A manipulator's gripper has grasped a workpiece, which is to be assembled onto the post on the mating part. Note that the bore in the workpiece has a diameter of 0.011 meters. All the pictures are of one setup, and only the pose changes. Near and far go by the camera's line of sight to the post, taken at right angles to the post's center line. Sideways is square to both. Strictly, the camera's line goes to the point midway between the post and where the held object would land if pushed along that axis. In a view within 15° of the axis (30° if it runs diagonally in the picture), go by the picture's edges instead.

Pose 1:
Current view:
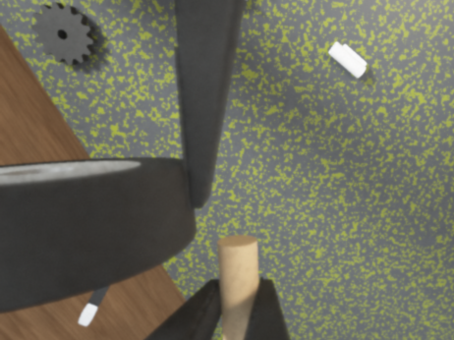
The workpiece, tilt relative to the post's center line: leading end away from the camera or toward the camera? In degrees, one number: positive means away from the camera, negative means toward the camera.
0
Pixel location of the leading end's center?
(56, 251)
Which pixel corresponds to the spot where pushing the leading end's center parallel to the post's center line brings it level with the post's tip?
(56, 257)

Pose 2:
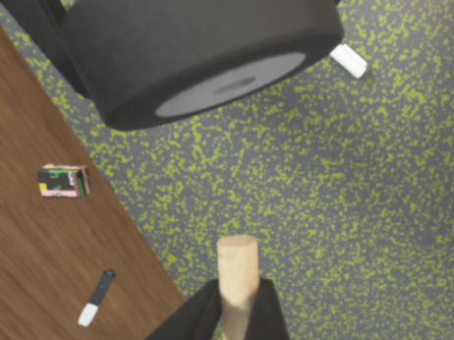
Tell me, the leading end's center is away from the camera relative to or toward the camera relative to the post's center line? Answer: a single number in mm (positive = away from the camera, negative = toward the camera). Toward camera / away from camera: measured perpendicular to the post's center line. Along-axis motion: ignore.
4.4
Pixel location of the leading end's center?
(232, 87)
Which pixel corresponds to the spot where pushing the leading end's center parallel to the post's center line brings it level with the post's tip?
(239, 235)

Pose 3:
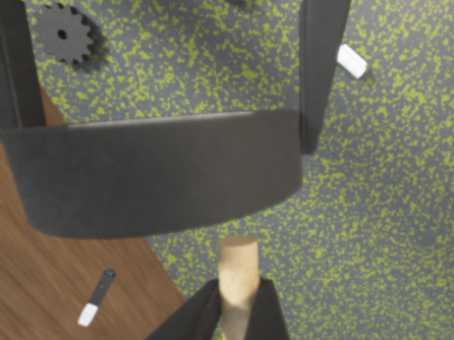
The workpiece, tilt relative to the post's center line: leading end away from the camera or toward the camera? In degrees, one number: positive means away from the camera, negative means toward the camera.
4
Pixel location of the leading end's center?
(181, 193)
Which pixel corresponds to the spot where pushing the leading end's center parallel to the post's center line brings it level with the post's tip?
(185, 242)

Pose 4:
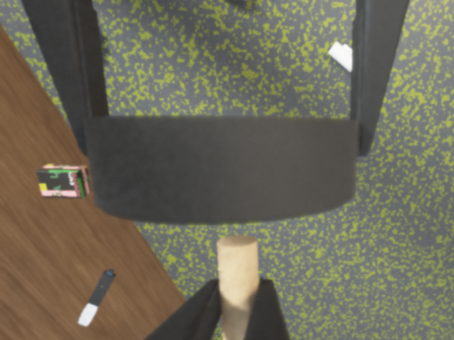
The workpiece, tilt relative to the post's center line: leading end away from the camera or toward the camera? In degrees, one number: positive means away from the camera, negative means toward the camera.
0
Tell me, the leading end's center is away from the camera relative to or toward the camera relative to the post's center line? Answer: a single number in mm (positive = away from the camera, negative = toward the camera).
0.0
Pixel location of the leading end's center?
(235, 194)
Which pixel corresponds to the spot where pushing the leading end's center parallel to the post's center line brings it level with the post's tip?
(237, 240)

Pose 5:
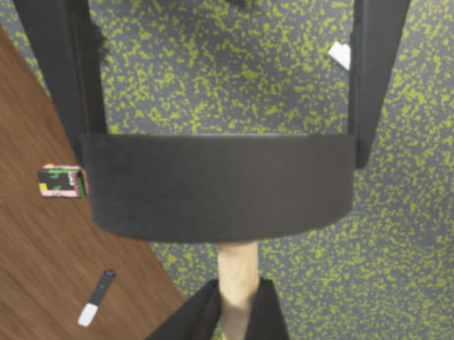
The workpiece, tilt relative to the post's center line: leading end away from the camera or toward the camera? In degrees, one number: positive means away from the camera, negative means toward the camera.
0
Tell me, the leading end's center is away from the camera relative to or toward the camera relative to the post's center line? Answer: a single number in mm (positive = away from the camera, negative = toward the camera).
-0.3
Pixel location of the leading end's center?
(232, 207)
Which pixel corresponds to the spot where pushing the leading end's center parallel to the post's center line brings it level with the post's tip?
(234, 241)

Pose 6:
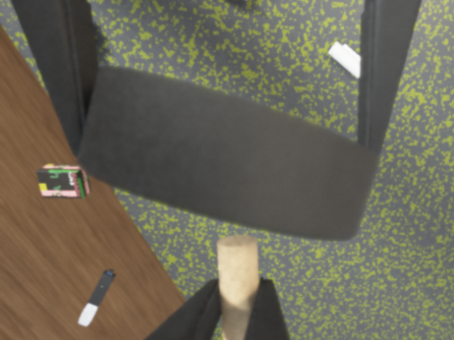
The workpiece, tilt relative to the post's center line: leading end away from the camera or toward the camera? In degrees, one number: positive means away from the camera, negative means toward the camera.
-4
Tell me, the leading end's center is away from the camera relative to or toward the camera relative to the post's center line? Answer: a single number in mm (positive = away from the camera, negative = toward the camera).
-6.4
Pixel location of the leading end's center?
(230, 199)
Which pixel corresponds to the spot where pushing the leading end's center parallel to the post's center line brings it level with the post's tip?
(232, 250)

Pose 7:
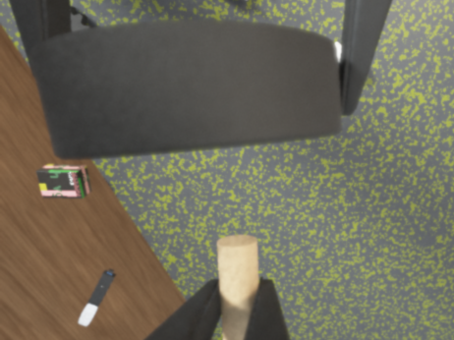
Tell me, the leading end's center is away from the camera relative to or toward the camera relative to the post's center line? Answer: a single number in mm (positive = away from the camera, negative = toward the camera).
-2.5
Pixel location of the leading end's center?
(213, 144)
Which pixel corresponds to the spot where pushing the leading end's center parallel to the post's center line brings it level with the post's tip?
(219, 245)

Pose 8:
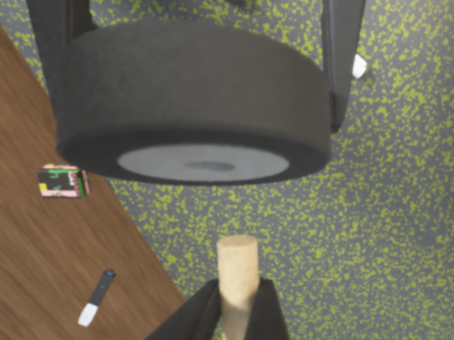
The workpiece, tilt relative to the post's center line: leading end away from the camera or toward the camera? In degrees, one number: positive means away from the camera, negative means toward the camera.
-18
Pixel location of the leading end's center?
(209, 167)
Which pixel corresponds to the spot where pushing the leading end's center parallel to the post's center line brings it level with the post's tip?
(213, 242)
